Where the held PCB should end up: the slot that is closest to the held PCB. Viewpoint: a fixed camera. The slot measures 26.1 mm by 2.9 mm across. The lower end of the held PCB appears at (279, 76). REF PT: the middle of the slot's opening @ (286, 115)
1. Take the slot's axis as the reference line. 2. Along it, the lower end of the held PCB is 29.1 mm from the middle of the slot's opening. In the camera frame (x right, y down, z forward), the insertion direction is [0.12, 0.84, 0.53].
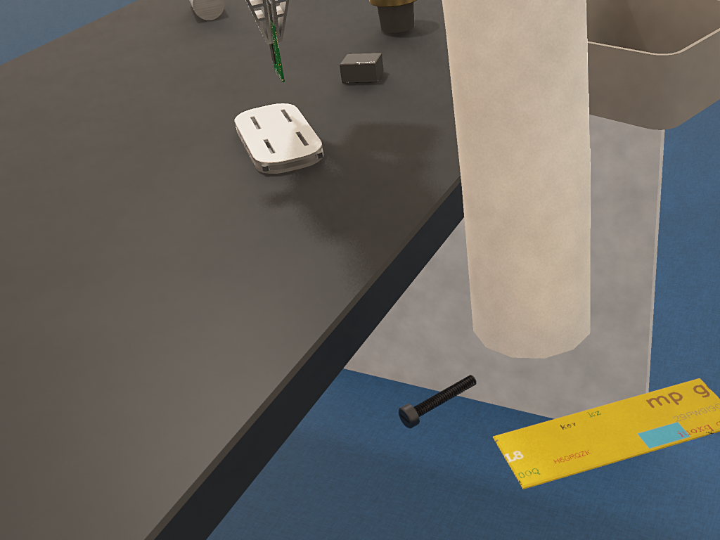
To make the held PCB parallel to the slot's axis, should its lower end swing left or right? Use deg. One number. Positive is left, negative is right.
0
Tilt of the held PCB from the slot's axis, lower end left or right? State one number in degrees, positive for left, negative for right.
0
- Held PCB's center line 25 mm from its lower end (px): (273, 42)
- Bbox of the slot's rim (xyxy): [280, 108, 292, 121]
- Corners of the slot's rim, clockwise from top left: (280, 109), (284, 108), (292, 121), (288, 121)
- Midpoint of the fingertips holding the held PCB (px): (273, 39)
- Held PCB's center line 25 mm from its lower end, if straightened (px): (273, 42)
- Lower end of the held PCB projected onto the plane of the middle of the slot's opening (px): (286, 115)
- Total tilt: 0°
